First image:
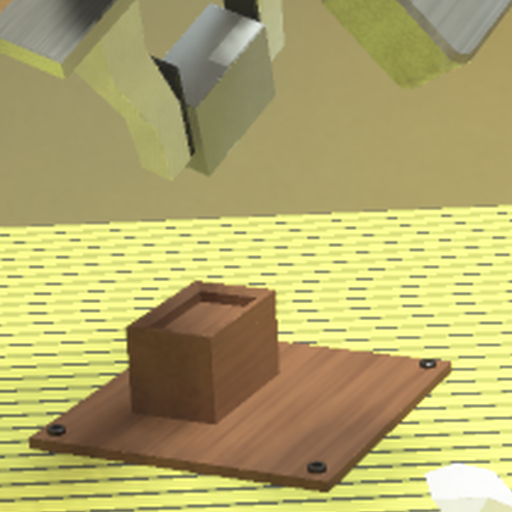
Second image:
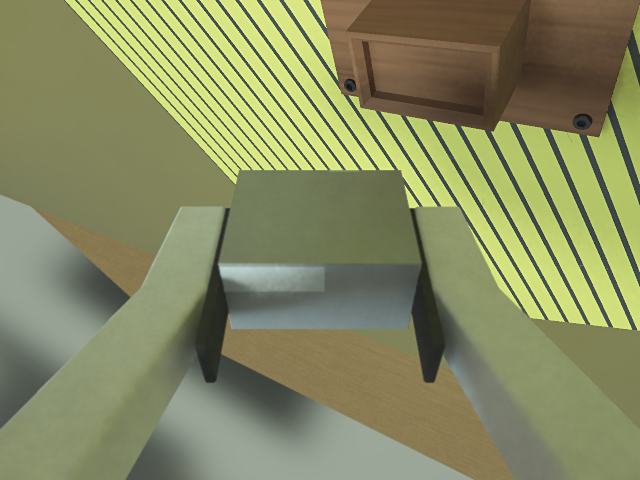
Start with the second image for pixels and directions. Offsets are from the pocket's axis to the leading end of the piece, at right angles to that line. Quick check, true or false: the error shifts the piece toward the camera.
True
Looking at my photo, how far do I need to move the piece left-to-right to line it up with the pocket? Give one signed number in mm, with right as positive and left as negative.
+3.9 mm
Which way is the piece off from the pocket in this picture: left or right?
left
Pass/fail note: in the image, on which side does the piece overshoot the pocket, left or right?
Left
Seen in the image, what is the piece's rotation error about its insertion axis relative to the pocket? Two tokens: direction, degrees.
clockwise 10
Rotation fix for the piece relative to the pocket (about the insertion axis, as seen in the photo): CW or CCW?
CCW
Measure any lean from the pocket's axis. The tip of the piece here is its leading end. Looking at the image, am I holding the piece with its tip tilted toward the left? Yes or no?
Yes
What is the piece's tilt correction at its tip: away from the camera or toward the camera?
The tip needs 27° toward the camera.
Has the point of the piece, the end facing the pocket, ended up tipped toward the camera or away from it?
Away from it
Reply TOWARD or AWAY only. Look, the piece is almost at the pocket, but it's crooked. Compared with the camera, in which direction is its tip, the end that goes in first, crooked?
AWAY
